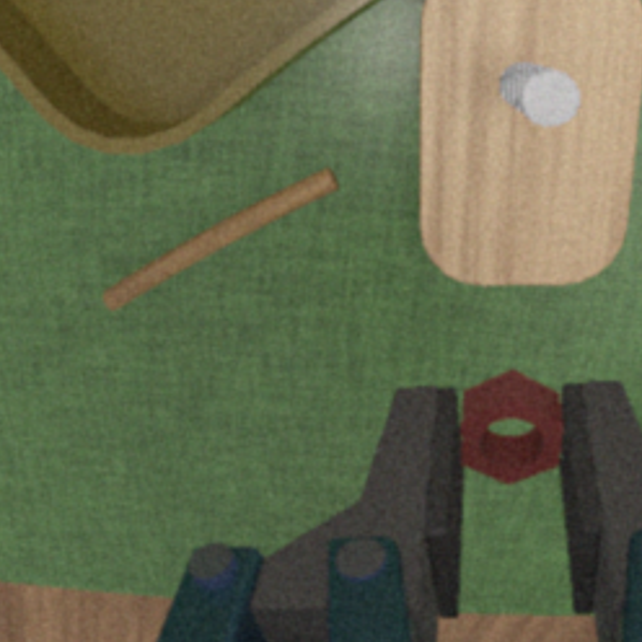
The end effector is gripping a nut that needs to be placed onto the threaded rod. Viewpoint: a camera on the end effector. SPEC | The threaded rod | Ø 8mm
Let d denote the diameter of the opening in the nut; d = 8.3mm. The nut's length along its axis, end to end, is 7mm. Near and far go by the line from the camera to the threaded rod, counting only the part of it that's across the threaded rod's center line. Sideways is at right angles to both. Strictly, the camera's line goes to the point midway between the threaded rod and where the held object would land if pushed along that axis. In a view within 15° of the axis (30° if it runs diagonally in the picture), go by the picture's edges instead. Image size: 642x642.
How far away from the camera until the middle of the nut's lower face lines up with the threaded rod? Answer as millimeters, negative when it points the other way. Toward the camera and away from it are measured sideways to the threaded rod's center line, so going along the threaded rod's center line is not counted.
-33

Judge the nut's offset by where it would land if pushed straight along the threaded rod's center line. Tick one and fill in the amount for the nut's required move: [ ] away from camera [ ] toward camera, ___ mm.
Toward camera, 33 mm

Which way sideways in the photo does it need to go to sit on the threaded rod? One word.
right

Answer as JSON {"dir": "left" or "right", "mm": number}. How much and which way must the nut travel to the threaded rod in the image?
{"dir": "right", "mm": 24}

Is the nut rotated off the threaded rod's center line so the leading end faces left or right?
Right

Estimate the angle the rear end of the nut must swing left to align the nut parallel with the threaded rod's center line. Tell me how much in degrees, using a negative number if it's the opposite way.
-9

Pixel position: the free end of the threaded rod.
[551, 98]

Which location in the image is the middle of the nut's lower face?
[510, 412]

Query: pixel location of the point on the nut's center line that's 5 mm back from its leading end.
[511, 435]

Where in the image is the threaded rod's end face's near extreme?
[538, 73]

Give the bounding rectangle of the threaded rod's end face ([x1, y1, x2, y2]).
[522, 70, 580, 126]

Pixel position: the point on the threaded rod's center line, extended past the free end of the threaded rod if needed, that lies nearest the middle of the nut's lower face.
[574, 110]

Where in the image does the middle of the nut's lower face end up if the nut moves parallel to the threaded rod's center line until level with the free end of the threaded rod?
[498, 367]

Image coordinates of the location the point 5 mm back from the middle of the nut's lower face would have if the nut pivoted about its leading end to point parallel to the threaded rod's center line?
[515, 432]
